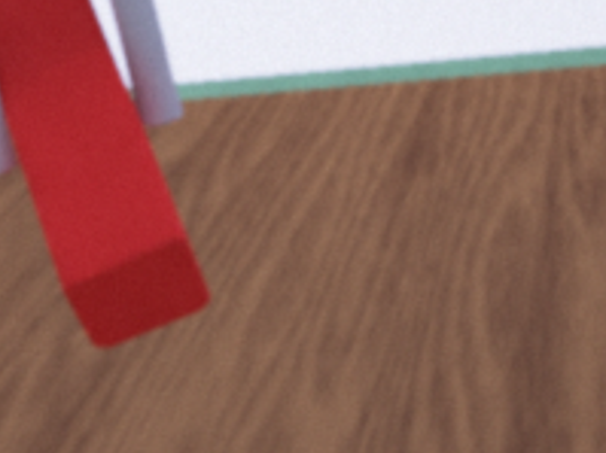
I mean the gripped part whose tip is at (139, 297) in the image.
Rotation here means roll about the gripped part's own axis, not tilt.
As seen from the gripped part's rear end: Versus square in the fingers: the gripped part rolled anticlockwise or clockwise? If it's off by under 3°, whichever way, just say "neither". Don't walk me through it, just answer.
Clockwise
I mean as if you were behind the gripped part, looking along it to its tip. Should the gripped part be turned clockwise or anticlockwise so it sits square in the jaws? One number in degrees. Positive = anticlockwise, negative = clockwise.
+9
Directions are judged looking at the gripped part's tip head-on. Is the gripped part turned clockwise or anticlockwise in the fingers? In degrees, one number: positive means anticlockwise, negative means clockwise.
+9
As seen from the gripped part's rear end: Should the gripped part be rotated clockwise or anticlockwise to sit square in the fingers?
Anticlockwise
